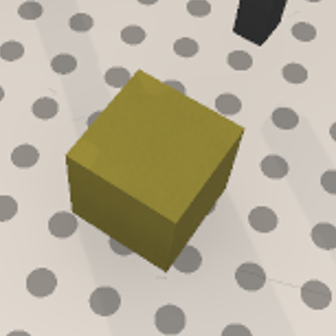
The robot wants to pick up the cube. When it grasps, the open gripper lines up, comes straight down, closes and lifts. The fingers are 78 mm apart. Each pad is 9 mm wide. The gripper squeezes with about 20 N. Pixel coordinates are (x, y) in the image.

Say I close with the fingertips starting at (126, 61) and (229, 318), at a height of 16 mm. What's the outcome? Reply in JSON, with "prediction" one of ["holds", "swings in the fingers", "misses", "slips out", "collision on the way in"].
{"prediction": "holds"}
